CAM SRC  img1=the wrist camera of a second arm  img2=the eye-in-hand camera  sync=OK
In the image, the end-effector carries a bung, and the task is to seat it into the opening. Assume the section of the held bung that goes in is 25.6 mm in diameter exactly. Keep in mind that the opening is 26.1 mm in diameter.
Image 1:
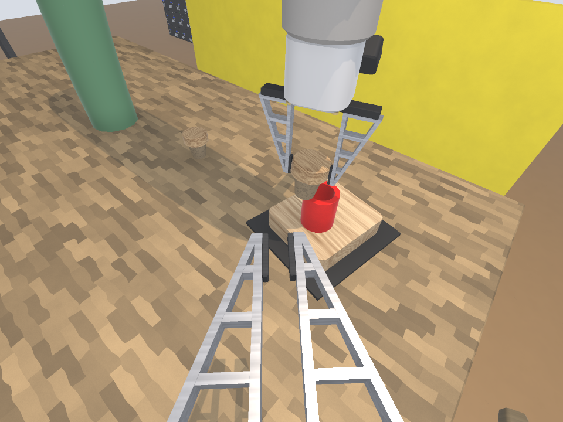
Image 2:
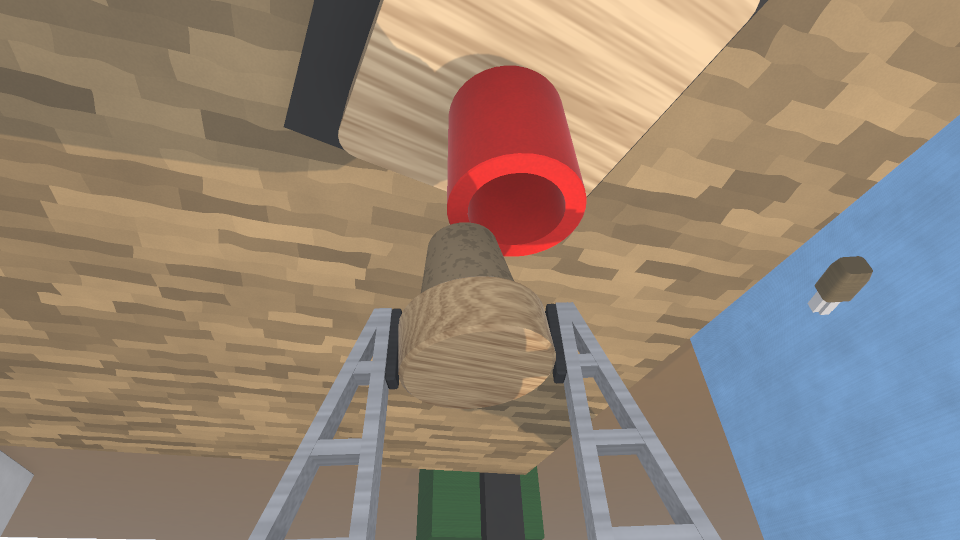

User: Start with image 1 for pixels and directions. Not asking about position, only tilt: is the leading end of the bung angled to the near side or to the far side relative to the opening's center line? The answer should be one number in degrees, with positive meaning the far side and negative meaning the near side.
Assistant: -1

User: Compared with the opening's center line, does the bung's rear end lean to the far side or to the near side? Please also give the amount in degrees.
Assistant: Far side, 1 degree

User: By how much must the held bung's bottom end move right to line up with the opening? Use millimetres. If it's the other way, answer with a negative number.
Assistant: 17.1

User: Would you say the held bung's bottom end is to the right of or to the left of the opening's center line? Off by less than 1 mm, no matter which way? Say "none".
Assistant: Left

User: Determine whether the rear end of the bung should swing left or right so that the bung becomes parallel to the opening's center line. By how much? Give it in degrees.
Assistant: Left, 5 degrees

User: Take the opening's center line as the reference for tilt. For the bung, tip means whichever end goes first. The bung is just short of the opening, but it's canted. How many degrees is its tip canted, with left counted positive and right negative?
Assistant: +5°

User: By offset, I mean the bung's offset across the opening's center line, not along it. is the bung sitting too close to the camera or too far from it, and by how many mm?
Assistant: too close to the camera, 7.9 mm

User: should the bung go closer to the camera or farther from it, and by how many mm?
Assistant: farther from the camera, 7.9 mm
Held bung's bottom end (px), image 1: [304, 193]
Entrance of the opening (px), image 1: [321, 191]
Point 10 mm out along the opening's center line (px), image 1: [323, 184]
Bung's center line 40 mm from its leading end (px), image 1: [312, 160]
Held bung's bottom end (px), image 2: [462, 248]
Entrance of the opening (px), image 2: [516, 211]
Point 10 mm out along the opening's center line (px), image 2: [519, 239]
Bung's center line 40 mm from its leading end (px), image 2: [478, 373]
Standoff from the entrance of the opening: 2.1 mm
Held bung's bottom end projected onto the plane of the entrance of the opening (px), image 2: [462, 242]
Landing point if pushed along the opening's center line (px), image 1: [304, 194]

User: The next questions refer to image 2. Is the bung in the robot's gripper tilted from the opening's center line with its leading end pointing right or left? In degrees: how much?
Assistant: Left, 5 degrees
